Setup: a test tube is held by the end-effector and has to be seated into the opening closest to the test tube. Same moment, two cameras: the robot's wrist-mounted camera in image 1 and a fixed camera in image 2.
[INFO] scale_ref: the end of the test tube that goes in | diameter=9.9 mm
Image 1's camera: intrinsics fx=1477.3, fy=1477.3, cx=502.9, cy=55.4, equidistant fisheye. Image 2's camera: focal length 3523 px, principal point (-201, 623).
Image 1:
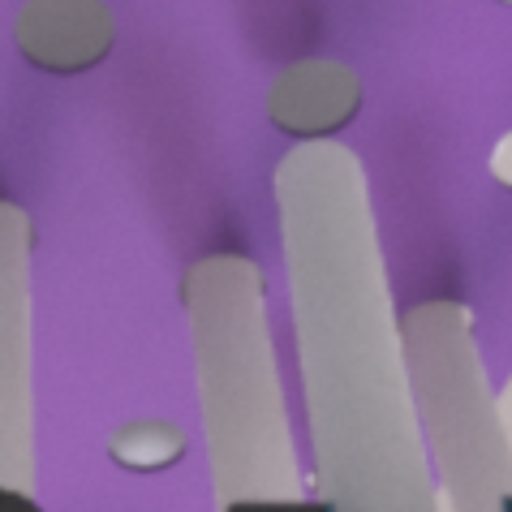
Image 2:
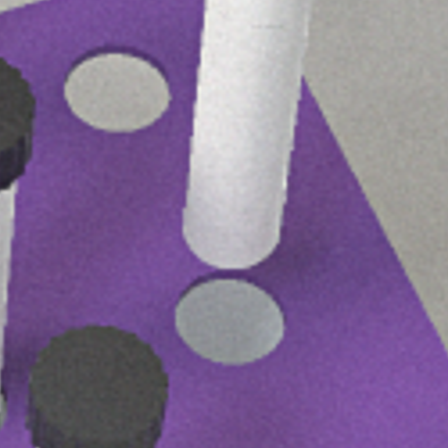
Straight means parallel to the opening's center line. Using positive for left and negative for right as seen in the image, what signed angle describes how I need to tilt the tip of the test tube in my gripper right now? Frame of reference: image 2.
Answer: 2°
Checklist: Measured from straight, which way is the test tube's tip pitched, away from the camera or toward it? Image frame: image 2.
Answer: The tip is pitched 2° toward the camera.
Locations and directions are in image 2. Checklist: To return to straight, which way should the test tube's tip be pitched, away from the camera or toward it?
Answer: The tip should be pitched 2° away from the camera.
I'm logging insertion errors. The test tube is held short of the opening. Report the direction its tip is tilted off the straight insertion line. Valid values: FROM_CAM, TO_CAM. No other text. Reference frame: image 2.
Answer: TO_CAM
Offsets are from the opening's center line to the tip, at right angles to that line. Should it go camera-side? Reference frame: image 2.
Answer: Yes.
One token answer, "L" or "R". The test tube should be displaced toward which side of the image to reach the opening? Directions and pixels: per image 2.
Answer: R
